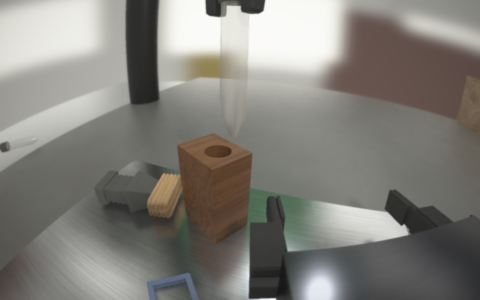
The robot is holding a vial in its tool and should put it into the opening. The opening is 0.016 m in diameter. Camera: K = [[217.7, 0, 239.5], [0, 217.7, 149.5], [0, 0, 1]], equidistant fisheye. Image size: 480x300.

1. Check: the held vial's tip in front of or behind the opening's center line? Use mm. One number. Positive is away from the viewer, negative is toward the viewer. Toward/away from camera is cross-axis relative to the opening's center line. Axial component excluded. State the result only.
4.0
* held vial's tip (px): [233, 135]
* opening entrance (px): [218, 151]
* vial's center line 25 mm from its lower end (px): [233, 93]
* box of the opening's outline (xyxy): [204, 145, 231, 157]
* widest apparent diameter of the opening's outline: 27 px
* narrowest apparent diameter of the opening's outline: 13 px
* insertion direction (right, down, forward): [-0.03, 0.89, 0.45]
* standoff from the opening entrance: 8.0 mm
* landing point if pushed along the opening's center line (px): [232, 148]
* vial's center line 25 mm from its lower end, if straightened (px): [234, 93]
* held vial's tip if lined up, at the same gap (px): [217, 138]
